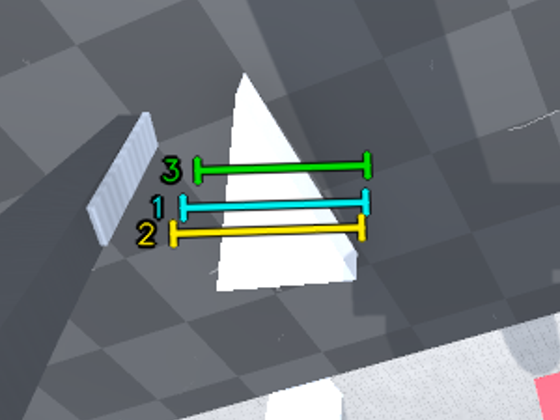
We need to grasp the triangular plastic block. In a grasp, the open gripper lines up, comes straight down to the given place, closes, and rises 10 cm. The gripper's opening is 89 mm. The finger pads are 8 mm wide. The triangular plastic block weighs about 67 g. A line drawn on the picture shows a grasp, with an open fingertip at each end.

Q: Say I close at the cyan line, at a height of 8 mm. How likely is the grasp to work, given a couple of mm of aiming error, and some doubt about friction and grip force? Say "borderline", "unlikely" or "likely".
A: likely
